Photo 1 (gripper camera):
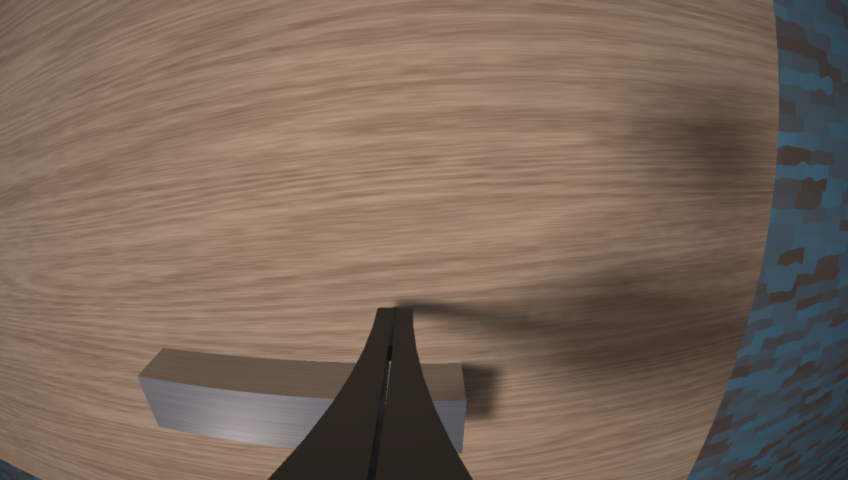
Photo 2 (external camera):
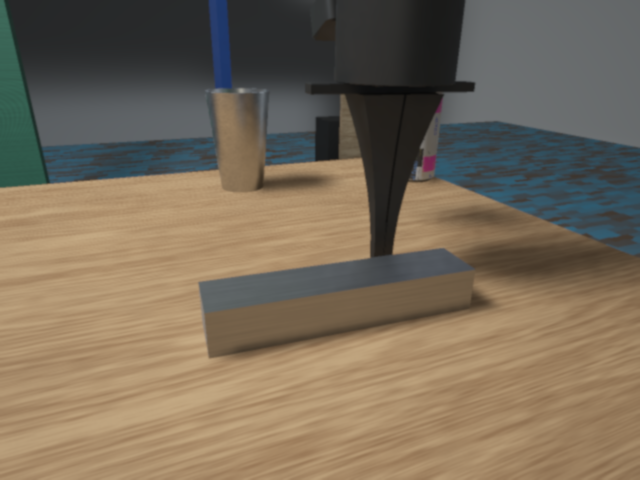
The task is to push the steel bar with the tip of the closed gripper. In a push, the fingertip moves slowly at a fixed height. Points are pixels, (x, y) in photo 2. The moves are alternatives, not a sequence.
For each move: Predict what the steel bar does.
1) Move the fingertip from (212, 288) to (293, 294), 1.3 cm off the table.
It slides, and turns counterclockwise by about 5° (seen from above).
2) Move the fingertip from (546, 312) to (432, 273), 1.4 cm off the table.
It slides, and turns counterclockwise by about 15° (seen from above).
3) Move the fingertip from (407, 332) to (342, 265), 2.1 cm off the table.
It slides, and turns counterclockwise by about 25° (seen from above).
